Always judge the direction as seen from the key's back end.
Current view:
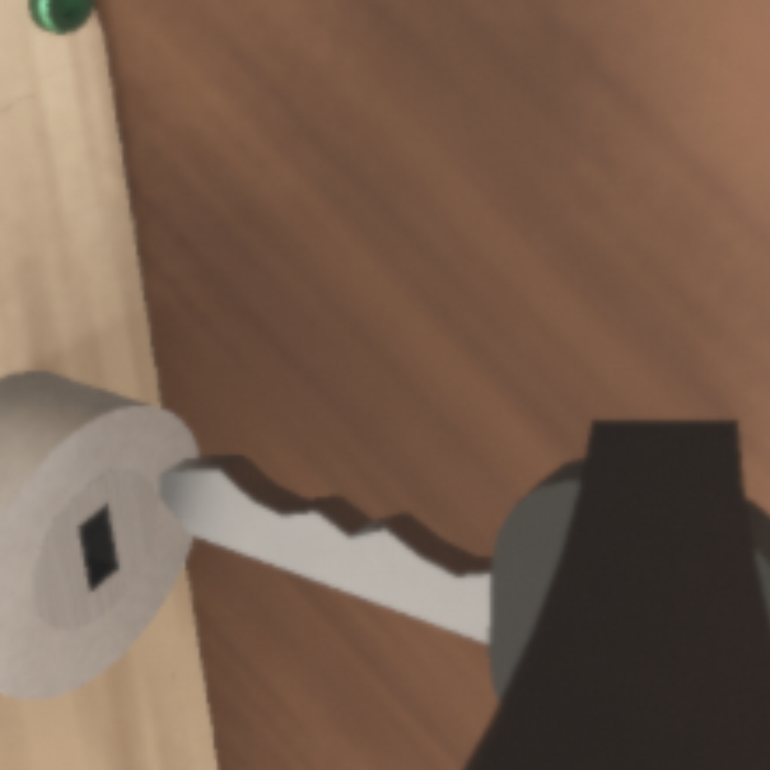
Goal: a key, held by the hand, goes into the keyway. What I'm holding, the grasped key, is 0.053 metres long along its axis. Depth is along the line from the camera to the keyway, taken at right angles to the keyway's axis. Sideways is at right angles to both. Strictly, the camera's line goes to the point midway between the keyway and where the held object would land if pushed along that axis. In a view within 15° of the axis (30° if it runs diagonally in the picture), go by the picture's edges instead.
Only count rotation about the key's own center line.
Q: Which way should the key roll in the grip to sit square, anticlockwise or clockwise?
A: Anticlockwise
